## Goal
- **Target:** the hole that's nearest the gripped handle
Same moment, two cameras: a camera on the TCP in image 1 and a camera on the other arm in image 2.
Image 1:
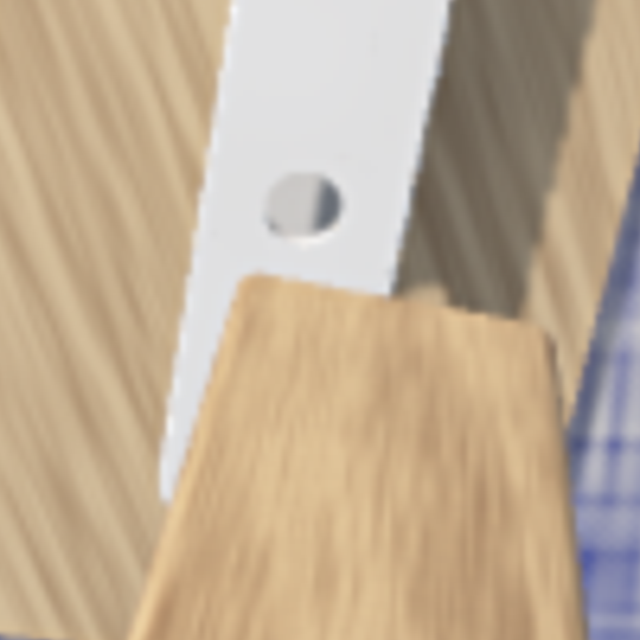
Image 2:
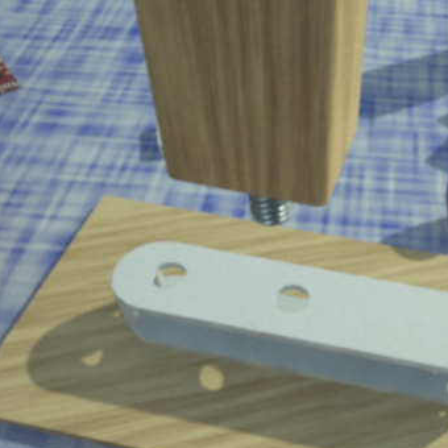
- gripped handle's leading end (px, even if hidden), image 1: (377, 368)
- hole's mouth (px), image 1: (303, 208)
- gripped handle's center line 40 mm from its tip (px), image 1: (357, 562)
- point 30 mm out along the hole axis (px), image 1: (303, 306)
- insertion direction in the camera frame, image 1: [0.00, -0.38, 0.93]
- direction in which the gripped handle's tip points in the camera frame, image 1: [0.09, -0.34, 0.94]
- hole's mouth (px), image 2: (292, 298)
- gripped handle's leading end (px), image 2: (271, 213)
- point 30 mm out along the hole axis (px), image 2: (286, 226)
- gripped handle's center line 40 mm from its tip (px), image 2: (264, 35)
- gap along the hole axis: 42.2 mm
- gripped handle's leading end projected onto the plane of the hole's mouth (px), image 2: (283, 320)
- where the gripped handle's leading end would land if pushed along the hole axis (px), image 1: (364, 220)
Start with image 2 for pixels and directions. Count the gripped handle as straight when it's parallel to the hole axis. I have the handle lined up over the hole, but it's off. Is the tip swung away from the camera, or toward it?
Toward the camera.
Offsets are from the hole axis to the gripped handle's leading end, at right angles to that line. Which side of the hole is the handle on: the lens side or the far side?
the lens side
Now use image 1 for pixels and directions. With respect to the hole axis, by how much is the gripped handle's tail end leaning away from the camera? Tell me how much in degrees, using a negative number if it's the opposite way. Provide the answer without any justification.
-2
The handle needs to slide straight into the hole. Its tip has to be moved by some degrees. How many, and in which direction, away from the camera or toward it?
2 degrees, toward the camera.
